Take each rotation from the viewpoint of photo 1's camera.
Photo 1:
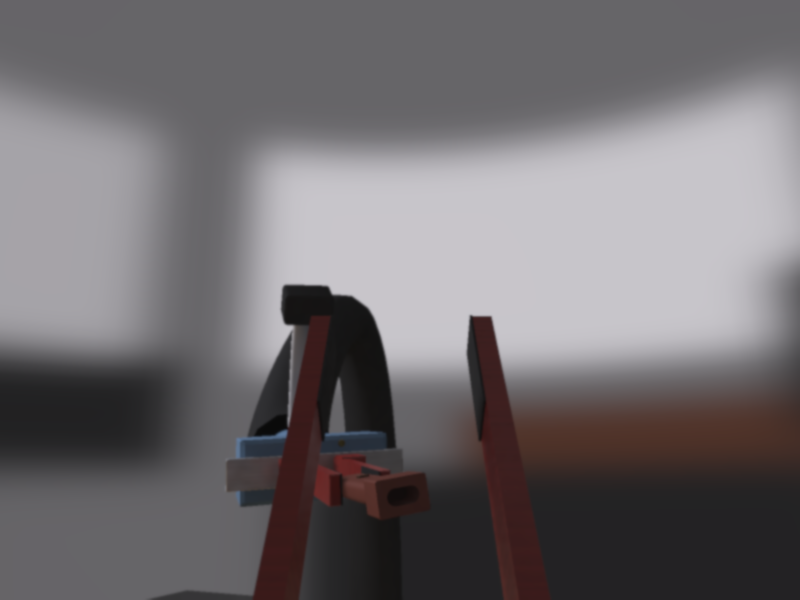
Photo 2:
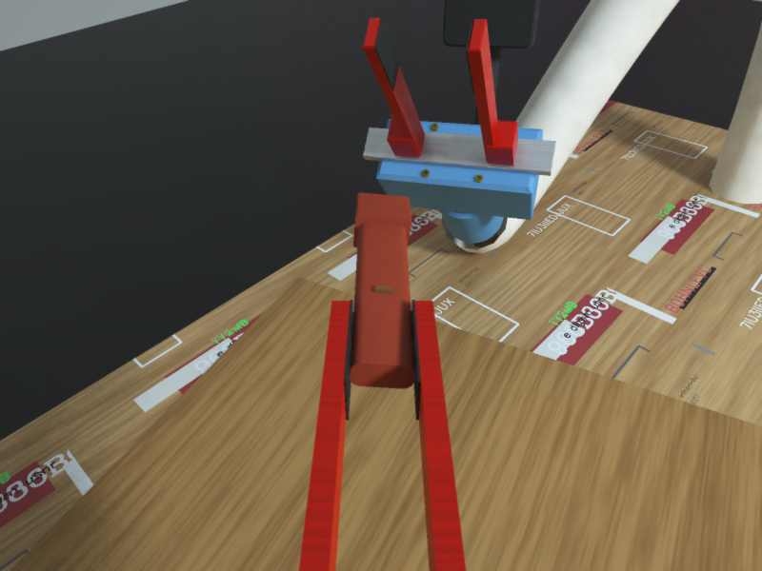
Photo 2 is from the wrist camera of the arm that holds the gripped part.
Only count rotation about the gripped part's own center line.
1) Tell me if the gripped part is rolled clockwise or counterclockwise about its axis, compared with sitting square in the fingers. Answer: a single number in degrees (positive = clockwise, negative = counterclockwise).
-5
